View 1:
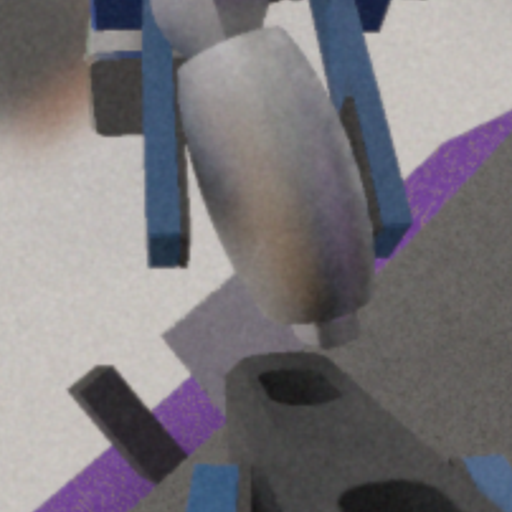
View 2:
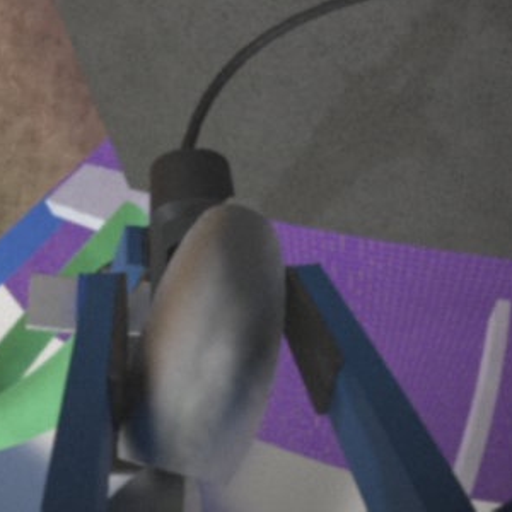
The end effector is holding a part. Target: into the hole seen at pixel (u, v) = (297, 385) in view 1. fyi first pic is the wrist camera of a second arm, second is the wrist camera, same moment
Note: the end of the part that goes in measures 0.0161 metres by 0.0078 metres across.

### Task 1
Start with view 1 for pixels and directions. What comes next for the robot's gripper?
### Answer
Tilt the part's rear end 17 deg right and 6 deg farther from the camera, pivoting on its tip. Turn it 11 deg clockwise, as seen from its rear end. Shift the part 0.0049 m left and 0.0220 m closer to the camera. Then slide it straight in.
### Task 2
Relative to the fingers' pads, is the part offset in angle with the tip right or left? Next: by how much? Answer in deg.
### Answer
right, 18 deg
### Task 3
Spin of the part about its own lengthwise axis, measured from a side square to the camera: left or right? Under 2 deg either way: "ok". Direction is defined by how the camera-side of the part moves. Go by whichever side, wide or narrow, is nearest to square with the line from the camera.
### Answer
right
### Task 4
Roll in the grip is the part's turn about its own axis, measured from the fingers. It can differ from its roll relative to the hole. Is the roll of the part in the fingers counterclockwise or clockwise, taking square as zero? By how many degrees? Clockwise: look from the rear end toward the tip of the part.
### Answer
counterclockwise, 11 deg
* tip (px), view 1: (328, 335)
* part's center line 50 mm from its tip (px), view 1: (229, 53)
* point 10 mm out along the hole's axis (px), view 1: (296, 315)
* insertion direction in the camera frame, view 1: [0.03, 1.00, 0.02]
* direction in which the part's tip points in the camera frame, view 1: [0.33, 0.94, 0.09]
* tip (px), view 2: (243, 219)
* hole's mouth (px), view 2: (187, 259)
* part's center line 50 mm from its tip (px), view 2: (174, 472)
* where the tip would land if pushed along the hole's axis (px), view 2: (242, 211)
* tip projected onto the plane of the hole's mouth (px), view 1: (328, 347)
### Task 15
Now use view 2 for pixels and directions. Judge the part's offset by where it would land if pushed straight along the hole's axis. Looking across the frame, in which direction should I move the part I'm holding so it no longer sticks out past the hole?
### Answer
To the left.
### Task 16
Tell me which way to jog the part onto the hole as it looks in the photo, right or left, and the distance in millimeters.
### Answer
Left, 13.2 millimeters
